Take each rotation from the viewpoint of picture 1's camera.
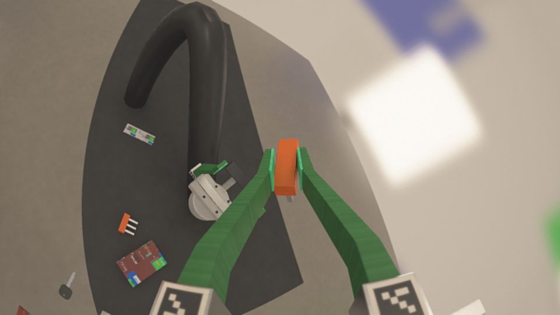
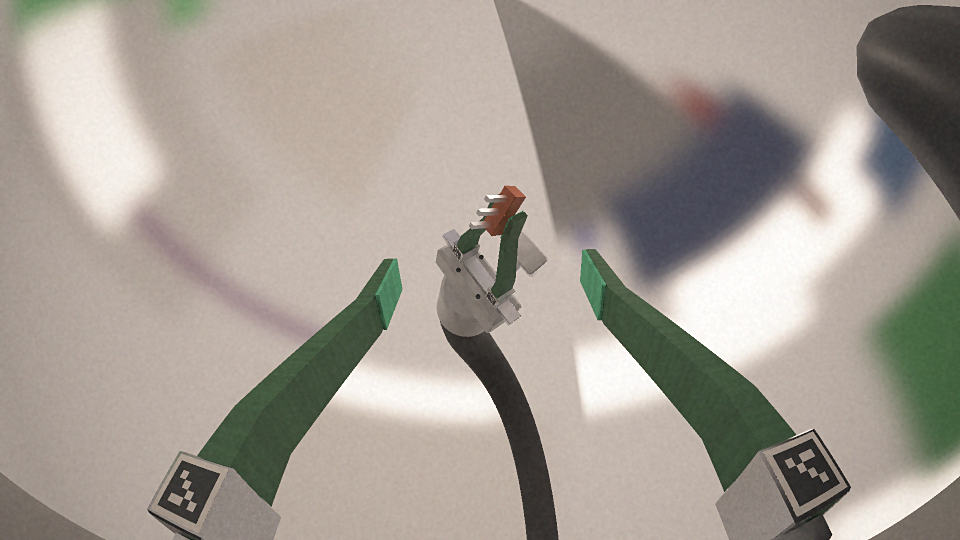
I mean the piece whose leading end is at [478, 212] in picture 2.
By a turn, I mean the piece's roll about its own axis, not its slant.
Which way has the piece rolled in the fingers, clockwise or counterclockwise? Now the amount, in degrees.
7° clockwise
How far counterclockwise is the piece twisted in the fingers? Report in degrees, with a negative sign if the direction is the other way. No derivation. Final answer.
-7
